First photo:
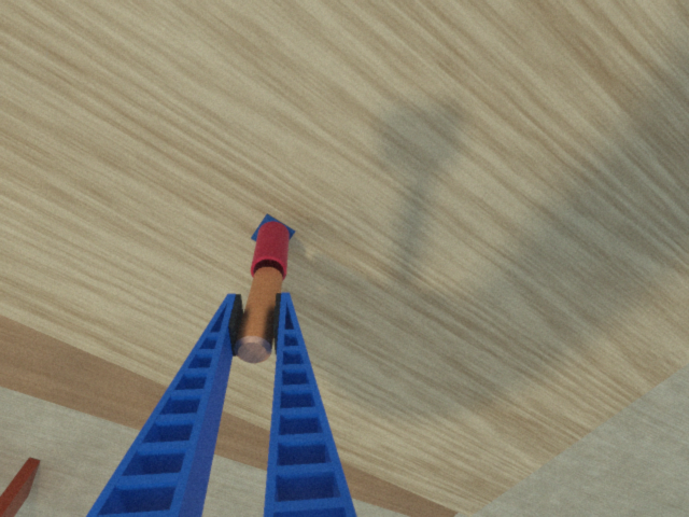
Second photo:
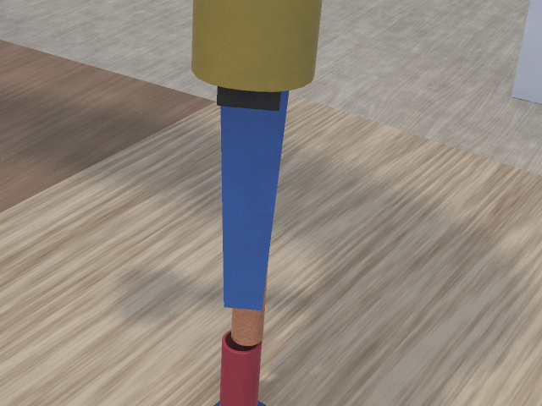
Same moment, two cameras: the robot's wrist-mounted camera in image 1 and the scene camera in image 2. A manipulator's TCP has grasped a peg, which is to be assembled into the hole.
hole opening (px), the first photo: (268, 271)
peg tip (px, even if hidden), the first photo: (268, 277)
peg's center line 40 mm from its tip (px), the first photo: (255, 337)
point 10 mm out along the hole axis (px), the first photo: (266, 284)
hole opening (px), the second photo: (242, 340)
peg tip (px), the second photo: (247, 338)
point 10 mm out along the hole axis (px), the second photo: (243, 320)
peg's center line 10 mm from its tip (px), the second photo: (248, 318)
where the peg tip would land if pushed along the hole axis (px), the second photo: (246, 340)
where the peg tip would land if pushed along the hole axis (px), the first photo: (268, 275)

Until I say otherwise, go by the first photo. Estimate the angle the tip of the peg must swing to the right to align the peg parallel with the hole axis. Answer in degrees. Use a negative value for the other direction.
-2

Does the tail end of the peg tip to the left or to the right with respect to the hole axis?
left

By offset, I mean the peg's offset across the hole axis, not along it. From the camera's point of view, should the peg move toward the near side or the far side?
Toward the near side.

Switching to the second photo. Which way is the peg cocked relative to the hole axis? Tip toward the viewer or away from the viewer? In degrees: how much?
away, 2°

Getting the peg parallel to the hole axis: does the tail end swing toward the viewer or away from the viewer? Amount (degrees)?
away, 2°
